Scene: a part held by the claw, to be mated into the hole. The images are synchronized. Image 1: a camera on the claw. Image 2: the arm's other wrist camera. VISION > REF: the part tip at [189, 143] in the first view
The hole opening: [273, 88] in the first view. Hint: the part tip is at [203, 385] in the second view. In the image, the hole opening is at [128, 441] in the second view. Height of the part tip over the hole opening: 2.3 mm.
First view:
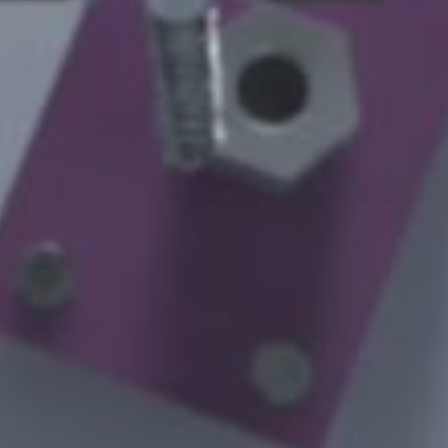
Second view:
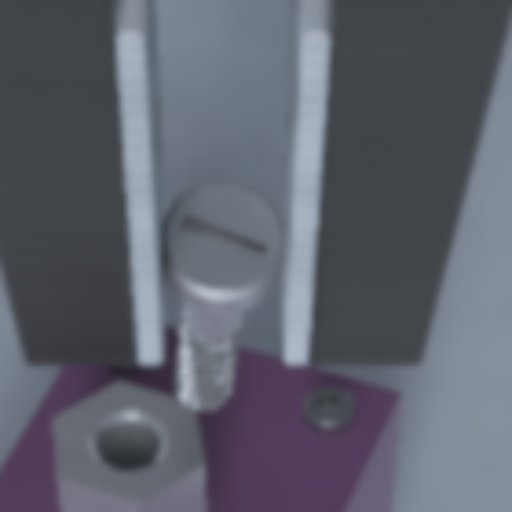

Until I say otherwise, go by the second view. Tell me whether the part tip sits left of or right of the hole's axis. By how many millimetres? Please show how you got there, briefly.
Tip at [203, 385], hole at [128, 441]
Gap along the axis ≈ 2.3 mm
Pushed straight in, it lands at [203, 402]
Its miss has a component of 76.2 px right
Scale that way ≈ 11.23 px/mm
Offset = 76.2 / 11.23 = 6.8 mm
Answer: Right, 6.8 mm

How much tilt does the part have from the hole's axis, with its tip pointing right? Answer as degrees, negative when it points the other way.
-2

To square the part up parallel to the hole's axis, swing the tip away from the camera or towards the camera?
Towards

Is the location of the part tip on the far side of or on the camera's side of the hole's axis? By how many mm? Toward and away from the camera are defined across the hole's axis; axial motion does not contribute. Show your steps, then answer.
Tip at [203, 385], hole at [128, 441]
Gap along the axis ≈ 2.3 mm
Pushed straight in, it lands at [203, 402]
Its miss has a component of 36.3 px away from the camera
Scale that way ≈ 8.3 px/mm
Offset = 36.3 / 8.3 = 4.4 mm
Answer: Far side, 4.4 mm

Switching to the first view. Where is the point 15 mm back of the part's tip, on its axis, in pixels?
[181, 33]

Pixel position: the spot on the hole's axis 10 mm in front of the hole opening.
[278, 71]

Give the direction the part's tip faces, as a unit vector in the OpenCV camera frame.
[0.05, 0.58, 0.82]

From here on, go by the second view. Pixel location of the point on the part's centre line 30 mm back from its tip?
[219, 271]

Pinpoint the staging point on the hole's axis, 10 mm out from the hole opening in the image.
[124, 362]

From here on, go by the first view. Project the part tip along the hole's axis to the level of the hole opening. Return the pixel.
[189, 146]
